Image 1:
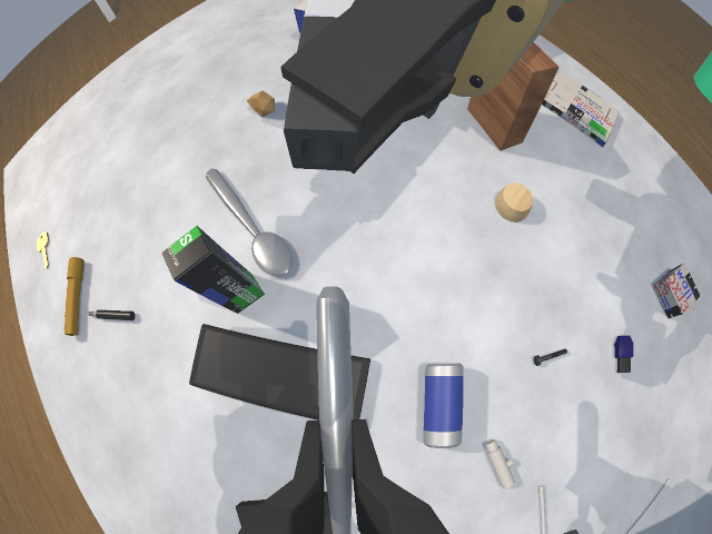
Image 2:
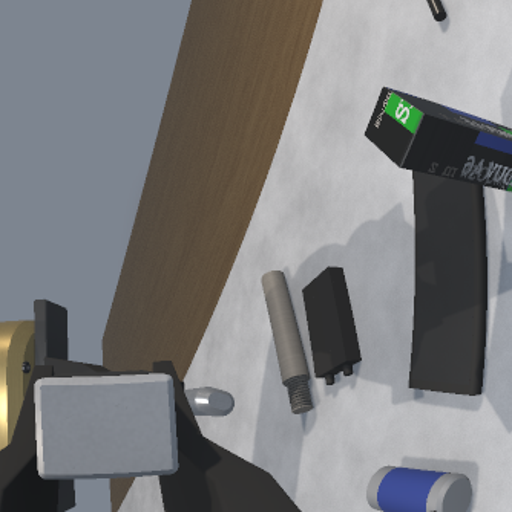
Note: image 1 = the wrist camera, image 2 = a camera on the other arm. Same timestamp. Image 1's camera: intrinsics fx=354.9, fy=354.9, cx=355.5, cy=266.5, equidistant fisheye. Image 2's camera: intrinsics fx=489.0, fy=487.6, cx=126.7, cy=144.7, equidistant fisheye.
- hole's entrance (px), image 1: (322, 151)
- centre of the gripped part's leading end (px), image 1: (332, 289)
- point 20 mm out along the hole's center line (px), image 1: (315, 233)
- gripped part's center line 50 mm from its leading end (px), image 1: (338, 451)
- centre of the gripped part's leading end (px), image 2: (220, 401)
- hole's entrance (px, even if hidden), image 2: (104, 404)
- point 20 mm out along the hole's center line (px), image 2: (104, 398)
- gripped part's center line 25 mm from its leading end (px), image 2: (193, 402)
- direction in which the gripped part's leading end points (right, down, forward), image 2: [0.19, -0.50, -0.85]
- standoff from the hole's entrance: 29.0 mm
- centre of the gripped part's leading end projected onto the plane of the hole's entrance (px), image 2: (247, 408)
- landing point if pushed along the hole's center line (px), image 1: (338, 200)
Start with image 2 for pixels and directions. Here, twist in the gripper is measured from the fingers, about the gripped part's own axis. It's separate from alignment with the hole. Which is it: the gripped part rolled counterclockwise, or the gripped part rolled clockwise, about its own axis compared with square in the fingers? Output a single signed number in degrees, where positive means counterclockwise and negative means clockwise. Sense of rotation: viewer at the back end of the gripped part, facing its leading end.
+22
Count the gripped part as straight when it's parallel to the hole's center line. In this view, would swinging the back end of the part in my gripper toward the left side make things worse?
Yes
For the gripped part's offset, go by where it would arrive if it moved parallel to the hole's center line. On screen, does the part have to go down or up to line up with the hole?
Up
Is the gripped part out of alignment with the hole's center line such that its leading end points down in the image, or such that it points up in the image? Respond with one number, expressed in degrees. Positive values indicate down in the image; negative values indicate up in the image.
-5
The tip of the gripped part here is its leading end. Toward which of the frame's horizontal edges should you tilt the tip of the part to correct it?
Toward the bottom edge
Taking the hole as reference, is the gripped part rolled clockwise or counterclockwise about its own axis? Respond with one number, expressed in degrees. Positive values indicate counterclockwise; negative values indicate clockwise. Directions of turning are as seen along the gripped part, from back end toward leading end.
+22
